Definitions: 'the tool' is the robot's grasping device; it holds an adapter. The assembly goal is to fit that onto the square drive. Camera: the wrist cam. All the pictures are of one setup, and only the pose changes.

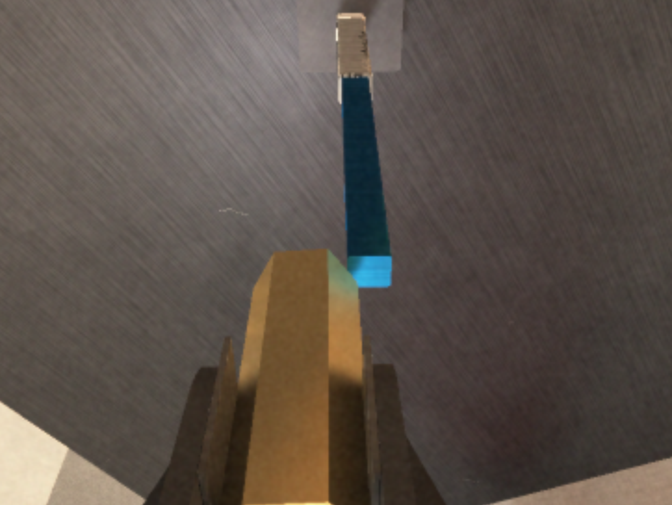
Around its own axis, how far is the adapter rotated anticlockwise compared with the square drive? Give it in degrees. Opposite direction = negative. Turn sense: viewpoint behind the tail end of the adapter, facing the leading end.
3
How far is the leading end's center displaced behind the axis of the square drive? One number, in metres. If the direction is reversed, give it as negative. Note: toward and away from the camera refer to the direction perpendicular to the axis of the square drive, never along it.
0.0011
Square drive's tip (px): (369, 271)

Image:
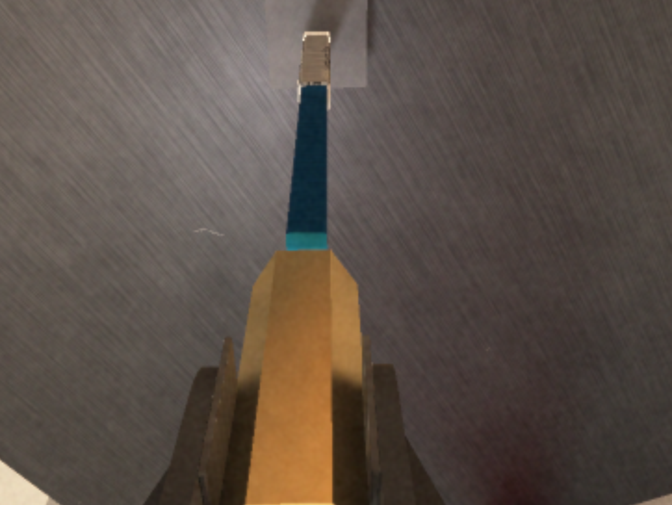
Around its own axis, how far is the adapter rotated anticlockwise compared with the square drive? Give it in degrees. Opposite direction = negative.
0
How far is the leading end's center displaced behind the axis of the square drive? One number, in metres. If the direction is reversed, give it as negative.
0.0000
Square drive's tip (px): (306, 249)

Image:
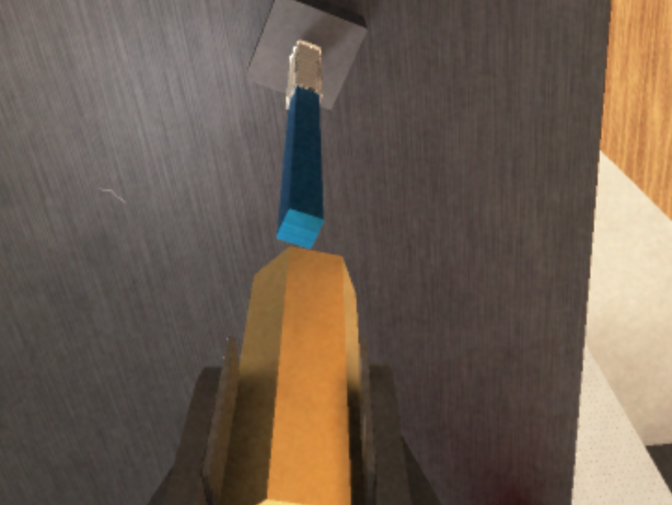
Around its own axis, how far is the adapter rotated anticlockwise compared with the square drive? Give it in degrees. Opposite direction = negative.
8
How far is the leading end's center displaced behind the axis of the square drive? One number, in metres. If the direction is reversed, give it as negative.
-0.0007
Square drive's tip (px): (300, 229)

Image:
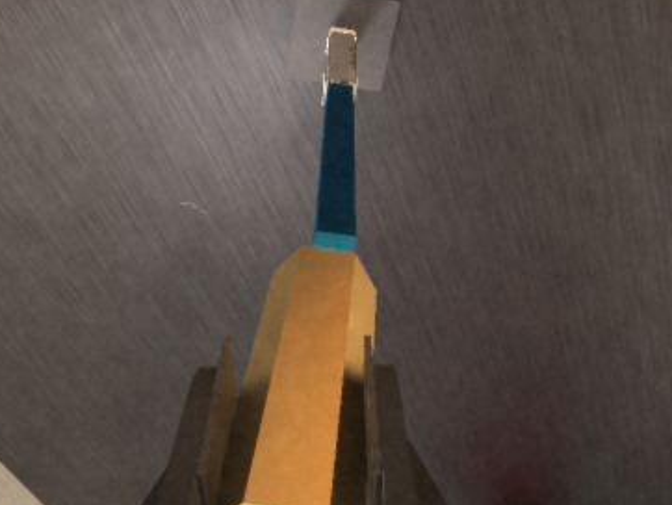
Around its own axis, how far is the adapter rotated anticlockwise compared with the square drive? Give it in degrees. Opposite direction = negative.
3
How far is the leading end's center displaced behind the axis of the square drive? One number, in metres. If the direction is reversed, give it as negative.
-0.0012
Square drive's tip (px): (333, 249)

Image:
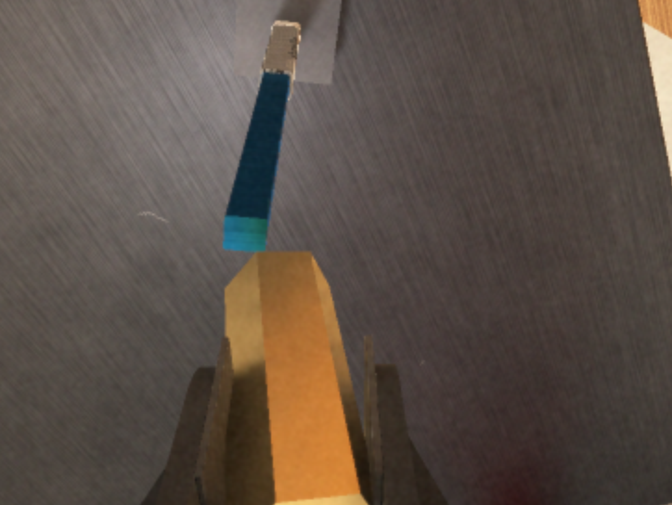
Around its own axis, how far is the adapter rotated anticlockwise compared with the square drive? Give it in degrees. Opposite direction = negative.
-2
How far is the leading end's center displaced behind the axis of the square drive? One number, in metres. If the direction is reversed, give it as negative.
0.0057
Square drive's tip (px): (244, 234)

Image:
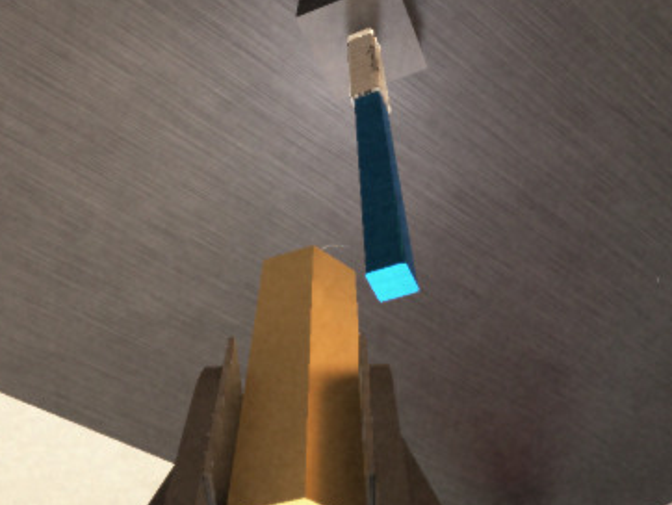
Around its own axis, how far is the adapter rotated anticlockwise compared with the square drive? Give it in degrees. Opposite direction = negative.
-2
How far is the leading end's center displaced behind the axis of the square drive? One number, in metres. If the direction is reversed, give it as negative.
-0.0044
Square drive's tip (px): (392, 282)

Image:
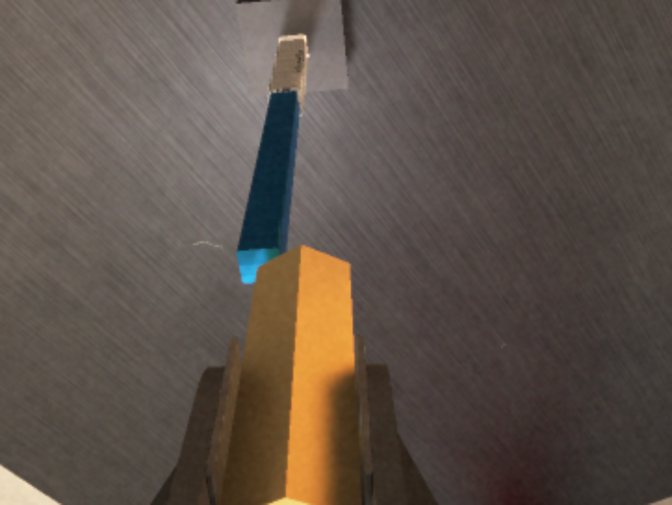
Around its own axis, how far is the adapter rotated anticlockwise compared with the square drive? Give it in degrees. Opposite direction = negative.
27
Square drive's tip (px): (260, 265)
